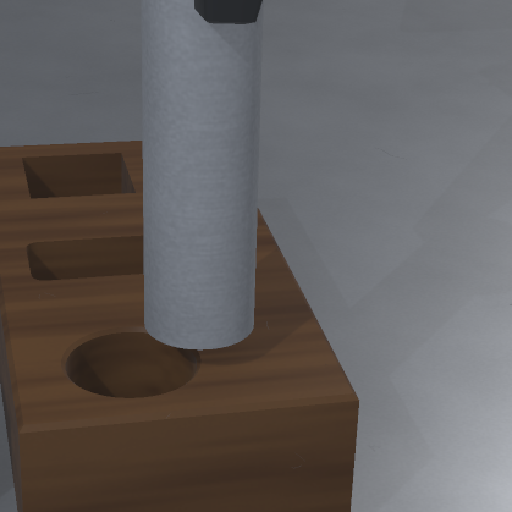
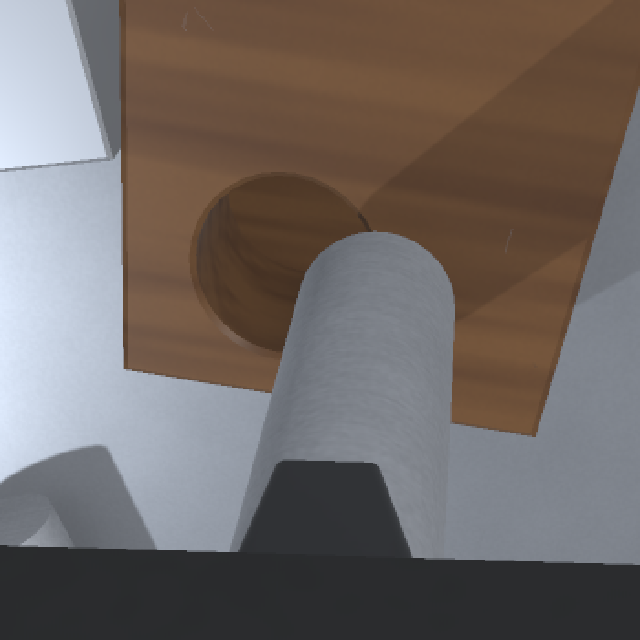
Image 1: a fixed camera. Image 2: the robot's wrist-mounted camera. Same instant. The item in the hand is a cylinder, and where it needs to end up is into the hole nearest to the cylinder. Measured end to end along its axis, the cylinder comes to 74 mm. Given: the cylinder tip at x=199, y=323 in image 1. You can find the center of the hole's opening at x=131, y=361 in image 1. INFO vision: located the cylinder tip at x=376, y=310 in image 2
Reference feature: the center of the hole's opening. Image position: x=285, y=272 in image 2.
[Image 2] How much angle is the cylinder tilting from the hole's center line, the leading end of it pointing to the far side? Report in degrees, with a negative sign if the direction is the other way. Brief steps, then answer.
Leading end at x=376, y=310
30 mm back along its center line: x=357, y=433
If it were straight, that would be at x=357, y=438
The difference has a component of 4.3 px to the near side
At about 7.81 px/mm, that's 4.3 / 7.81 = 0.6 mm
Its rear end leans asin(0.6 / 30) = 1° that way, so its leading end points to the far side
=> +1
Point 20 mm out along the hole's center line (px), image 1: x=130, y=265
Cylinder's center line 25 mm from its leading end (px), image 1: x=200, y=199
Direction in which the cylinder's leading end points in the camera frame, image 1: [-0.05, 0.88, 0.47]
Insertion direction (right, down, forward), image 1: [-0.06, 0.87, 0.49]
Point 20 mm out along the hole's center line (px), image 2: x=264, y=345
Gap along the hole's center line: 6.9 mm
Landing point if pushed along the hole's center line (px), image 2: x=379, y=286
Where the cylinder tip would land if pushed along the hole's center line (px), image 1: x=198, y=354
